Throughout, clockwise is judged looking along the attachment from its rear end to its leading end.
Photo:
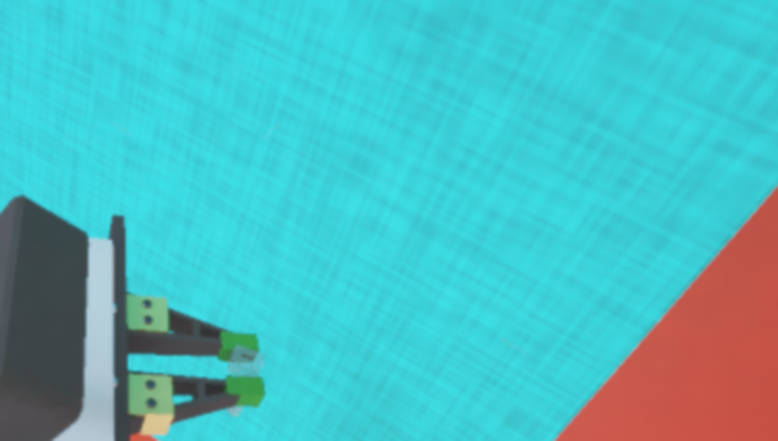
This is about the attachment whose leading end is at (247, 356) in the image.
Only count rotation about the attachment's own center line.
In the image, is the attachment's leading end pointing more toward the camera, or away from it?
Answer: Toward
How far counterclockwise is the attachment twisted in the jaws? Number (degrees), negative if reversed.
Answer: 25
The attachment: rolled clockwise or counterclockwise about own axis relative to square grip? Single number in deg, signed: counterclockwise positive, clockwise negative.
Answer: 25
